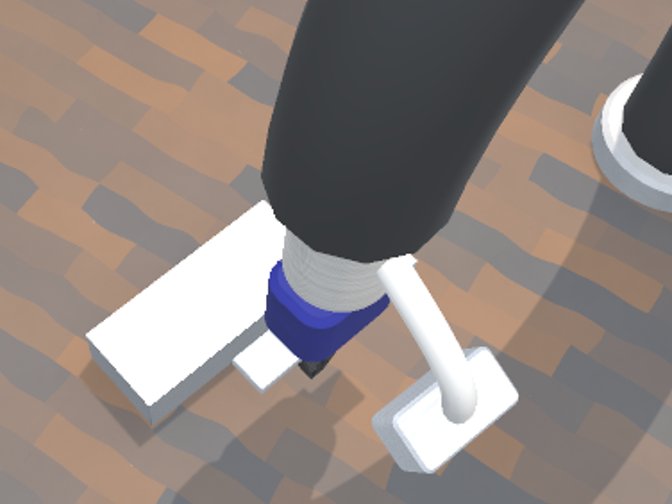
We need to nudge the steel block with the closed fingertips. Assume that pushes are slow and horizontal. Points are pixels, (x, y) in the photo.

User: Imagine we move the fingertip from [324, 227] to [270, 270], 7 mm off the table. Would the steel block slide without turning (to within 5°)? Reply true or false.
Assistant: true

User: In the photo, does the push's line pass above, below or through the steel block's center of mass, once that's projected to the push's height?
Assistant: Through it

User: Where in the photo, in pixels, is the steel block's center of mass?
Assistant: [209, 310]

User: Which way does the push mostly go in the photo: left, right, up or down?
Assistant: left
